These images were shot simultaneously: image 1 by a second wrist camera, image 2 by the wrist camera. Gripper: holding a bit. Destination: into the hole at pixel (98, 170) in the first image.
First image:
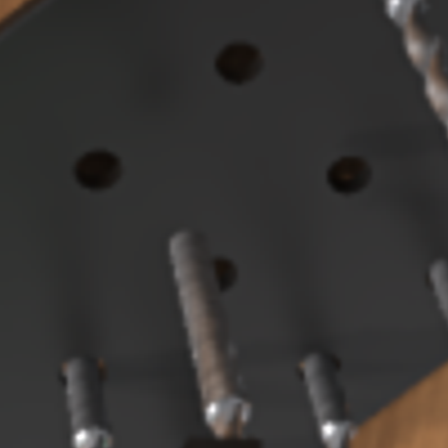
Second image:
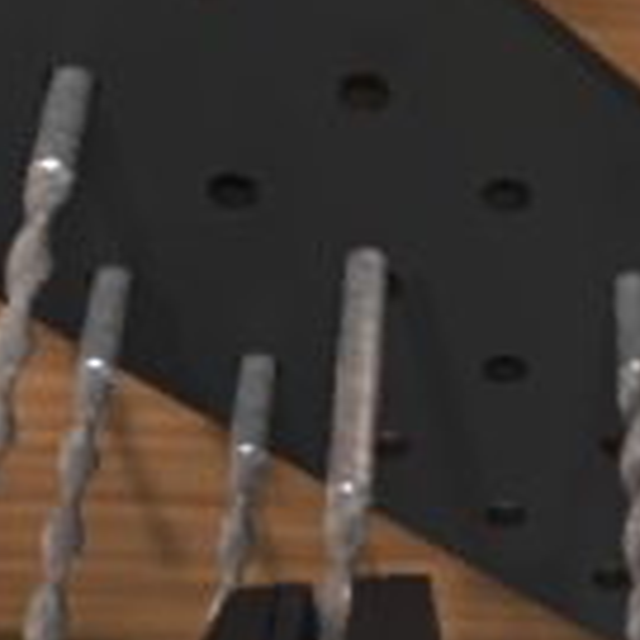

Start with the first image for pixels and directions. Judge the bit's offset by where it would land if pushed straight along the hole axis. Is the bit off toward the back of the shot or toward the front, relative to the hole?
Toward the back
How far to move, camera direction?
1.0 mm toward the camera.
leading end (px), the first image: (188, 243)
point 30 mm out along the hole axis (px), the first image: (128, 342)
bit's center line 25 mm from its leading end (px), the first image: (224, 399)
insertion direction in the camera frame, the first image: [-0.32, -0.55, 0.77]
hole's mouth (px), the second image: (364, 92)
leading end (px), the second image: (367, 259)
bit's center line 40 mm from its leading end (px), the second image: (339, 630)
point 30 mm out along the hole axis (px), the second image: (344, 332)
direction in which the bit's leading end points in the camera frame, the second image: [-0.09, -0.74, 0.66]
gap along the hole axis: 14.6 mm
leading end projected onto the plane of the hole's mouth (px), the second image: (375, 150)
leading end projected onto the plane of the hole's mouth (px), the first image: (170, 165)
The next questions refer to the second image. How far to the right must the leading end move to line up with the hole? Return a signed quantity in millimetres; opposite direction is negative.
-1.4
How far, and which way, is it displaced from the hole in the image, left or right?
1.4 mm right
